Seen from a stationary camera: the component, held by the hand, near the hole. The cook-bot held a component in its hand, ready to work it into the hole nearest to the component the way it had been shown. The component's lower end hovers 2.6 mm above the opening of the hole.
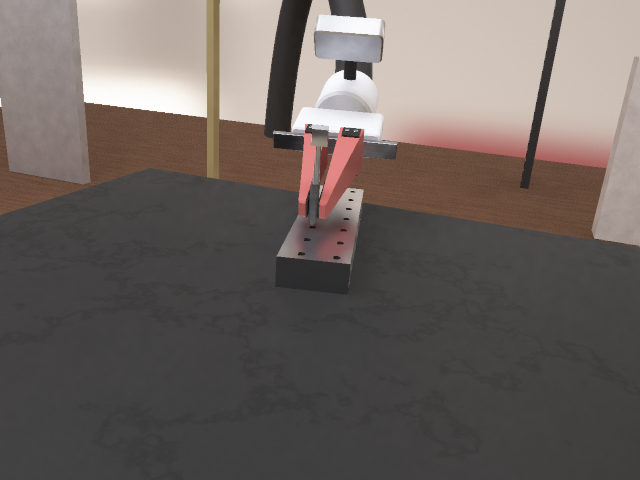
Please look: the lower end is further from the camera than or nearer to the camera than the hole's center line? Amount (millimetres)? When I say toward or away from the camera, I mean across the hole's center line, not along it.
Hard to tell from this view: somewhere between 4 mm nearer and 8 mm further. A closer look or another angle would help.

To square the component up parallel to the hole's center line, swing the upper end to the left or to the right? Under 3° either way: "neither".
neither

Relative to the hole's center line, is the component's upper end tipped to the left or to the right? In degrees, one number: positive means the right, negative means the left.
1.3

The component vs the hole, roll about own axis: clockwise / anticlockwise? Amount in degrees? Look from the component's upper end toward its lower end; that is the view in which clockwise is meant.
Hard to tell from this view: somewhere between 23.0° clockwise and 36.0° anticlockwise. A closer look or another angle would help.
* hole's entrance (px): (311, 227)
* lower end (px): (311, 224)
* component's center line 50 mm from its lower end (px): (317, 166)
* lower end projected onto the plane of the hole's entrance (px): (311, 227)
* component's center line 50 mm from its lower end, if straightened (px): (315, 165)
